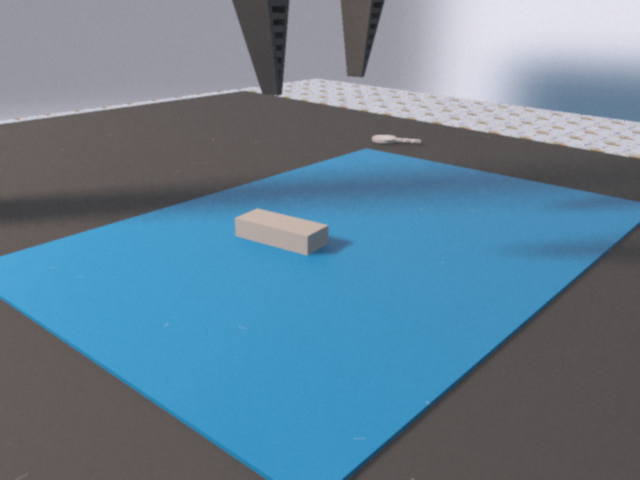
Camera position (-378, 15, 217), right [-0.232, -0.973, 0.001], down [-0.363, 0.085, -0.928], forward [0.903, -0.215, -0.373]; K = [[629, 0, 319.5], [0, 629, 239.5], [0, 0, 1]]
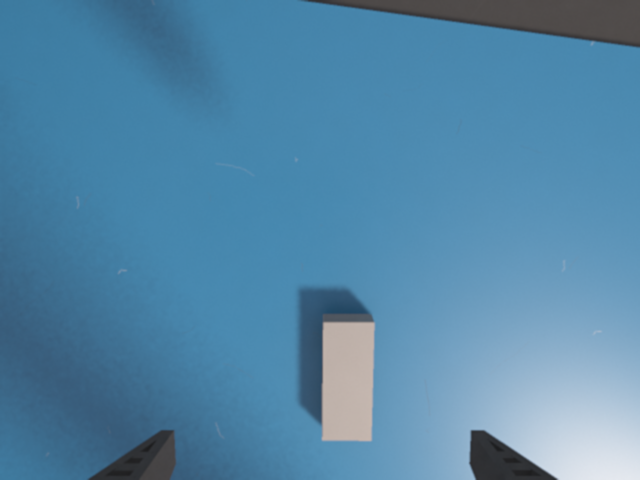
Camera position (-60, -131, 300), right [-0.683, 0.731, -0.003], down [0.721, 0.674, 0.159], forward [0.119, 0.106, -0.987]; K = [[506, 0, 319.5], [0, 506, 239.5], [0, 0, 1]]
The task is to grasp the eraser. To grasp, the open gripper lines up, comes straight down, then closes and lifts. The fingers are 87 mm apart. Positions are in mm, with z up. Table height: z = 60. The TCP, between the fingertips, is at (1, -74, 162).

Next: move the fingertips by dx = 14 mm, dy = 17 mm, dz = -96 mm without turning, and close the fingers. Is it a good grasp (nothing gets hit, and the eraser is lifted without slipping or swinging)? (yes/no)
yes

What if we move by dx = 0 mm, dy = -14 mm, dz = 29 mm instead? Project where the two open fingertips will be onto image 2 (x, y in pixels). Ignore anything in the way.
(95, 478) and (464, 478)

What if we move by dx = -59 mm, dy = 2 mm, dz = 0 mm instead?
(315, 310) and (625, 310)

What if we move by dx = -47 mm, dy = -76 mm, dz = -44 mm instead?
(135, 152) and (380, 151)

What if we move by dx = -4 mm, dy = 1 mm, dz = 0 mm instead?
(184, 439) and (479, 439)

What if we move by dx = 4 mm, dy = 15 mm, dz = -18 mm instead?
(216, 451) and (476, 451)

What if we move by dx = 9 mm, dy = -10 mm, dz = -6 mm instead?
(135, 436) and (419, 436)
